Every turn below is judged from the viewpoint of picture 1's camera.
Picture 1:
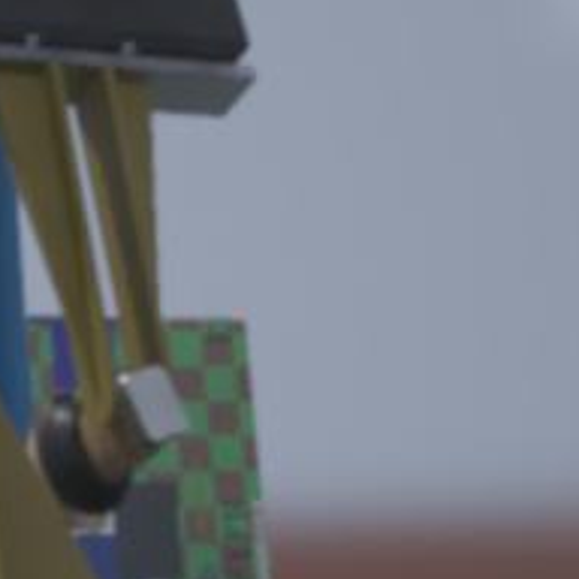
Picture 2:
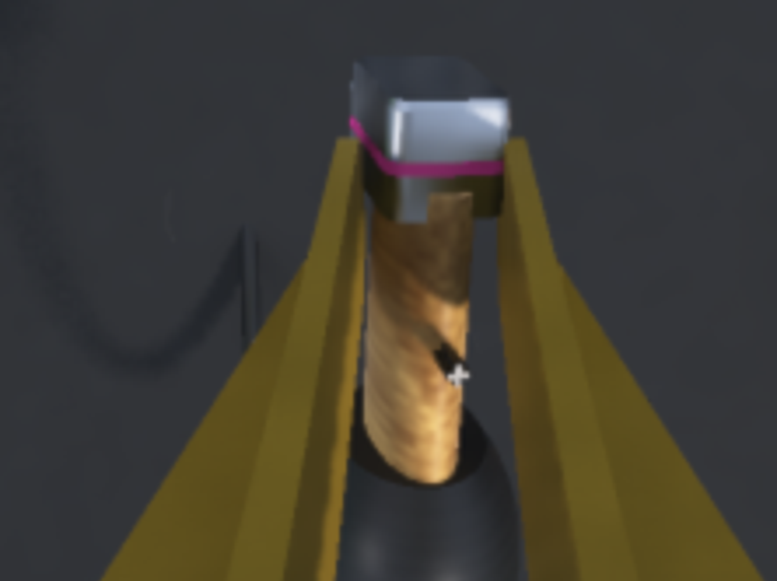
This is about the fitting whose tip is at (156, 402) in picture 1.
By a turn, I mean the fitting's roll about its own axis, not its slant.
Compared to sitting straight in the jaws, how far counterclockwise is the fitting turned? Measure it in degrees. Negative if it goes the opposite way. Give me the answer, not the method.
16
